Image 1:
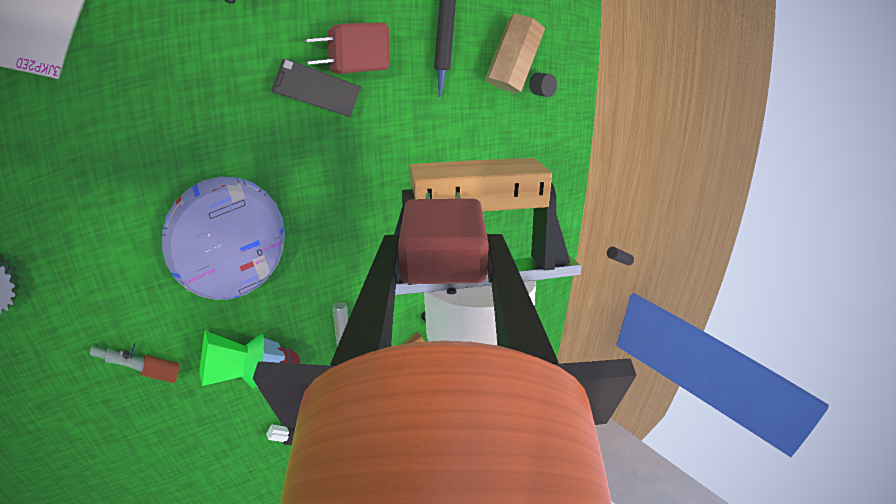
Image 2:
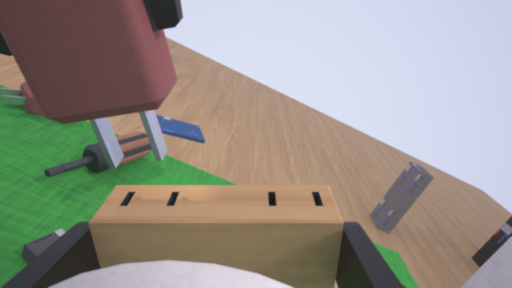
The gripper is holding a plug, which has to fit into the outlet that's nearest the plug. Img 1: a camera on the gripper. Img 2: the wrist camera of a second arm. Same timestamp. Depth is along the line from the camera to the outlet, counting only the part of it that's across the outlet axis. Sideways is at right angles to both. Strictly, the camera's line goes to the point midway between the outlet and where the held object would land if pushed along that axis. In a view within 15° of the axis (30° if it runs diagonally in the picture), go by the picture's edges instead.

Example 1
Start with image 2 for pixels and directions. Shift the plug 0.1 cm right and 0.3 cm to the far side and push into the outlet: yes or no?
No. That move goes the wrong way. Swing the plug's rear end 9.6 degrees right, pivoting on its tip. Move the plug 0.1 cm right and 0.3 cm to the near side. Then guide it straight in.
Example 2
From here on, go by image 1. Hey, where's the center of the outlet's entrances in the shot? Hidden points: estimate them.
(443,194)
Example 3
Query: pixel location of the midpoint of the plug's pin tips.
(443,199)
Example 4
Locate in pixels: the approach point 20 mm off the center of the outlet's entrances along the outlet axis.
(451,212)
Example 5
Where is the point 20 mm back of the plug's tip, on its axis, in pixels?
(443,222)
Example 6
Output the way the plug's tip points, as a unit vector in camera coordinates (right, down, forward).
[-0.01, -0.55, 0.84]
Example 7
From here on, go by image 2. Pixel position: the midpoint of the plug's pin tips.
(140,160)
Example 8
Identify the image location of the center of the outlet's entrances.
(150,198)
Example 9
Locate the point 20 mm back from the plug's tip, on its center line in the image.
(113,90)
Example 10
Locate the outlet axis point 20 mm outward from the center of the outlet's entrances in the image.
(139,132)
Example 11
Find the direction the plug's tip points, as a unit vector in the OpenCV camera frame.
[0.16, 0.87, 0.47]
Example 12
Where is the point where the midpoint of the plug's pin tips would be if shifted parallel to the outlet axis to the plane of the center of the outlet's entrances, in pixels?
(145,193)
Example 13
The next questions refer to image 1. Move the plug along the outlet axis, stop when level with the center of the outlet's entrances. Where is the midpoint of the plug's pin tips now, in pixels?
(439,189)
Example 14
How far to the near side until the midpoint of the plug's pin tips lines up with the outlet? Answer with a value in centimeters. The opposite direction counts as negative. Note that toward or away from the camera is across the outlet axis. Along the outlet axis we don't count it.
-0.3
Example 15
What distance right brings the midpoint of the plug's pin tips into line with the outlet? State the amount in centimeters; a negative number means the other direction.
0.1
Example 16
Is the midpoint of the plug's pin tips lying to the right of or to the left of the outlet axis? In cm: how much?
0.1 cm left
